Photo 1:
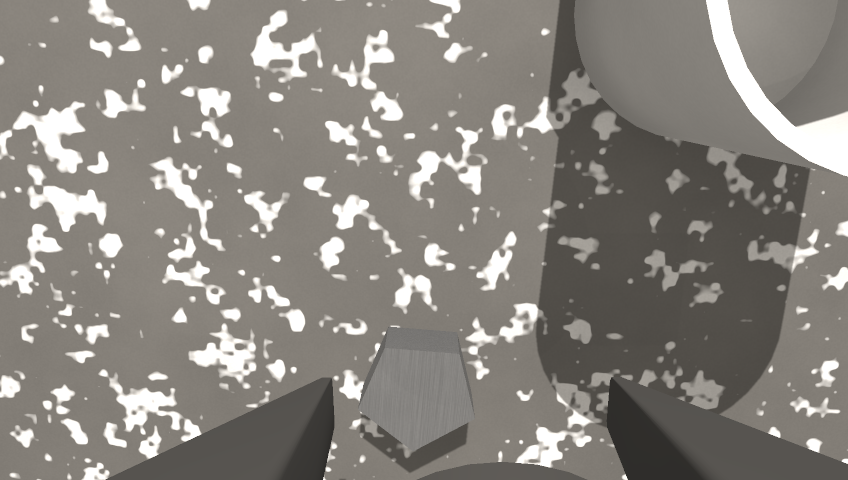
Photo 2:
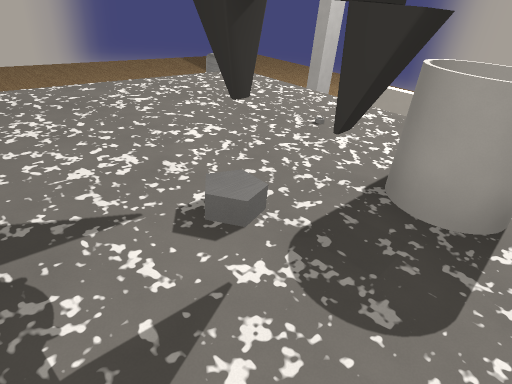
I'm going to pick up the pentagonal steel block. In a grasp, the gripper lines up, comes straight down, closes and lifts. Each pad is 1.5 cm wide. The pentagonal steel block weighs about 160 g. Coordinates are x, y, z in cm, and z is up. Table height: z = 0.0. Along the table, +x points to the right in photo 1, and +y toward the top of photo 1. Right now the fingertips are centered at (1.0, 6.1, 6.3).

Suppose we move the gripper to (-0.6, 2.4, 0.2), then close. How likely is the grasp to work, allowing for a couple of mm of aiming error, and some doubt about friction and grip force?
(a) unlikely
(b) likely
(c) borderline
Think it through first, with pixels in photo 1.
Open fingertips: (319, 403) and (509, 403)
Their height above the table: 0.2 cm
Way in: clear.
The fingers overlap it by 1.6 cm from their tips.
Width at the pads: 4.0 cm
Once gripped, the pads press on it head-on.
Weight: about 160 g
Center of mass: (418, 384), 1.2 cm horizontally from the middle of where it's gripped
The pads can hold that.
Answer: b

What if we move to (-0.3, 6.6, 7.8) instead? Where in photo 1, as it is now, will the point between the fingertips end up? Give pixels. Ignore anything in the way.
(417, 416)

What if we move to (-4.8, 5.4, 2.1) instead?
(289, 353)

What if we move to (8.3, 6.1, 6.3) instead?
(751, 403)
